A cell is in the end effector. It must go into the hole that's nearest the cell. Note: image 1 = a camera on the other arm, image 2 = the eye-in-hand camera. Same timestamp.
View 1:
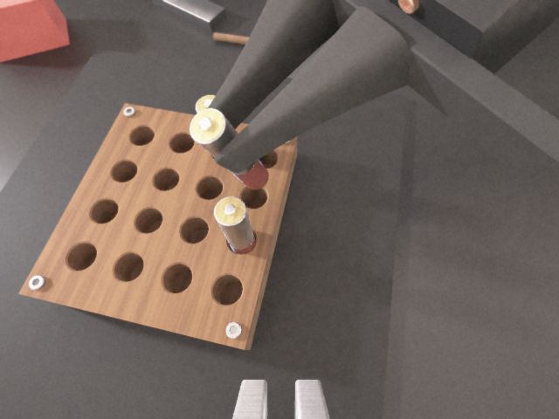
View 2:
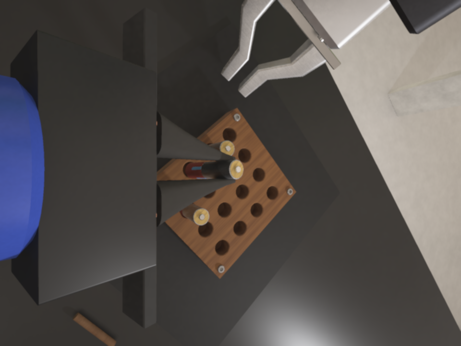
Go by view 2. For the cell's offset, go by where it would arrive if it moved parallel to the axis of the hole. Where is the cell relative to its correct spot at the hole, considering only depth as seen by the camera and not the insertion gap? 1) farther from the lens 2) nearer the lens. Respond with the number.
2
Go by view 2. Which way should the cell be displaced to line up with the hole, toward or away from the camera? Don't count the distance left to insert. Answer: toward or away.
away
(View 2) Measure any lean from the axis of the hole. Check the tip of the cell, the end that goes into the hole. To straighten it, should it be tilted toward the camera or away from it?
Away from it
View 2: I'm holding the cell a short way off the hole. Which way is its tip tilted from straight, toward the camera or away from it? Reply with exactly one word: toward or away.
toward
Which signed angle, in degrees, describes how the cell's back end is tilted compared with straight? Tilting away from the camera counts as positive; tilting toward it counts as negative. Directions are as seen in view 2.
+17°
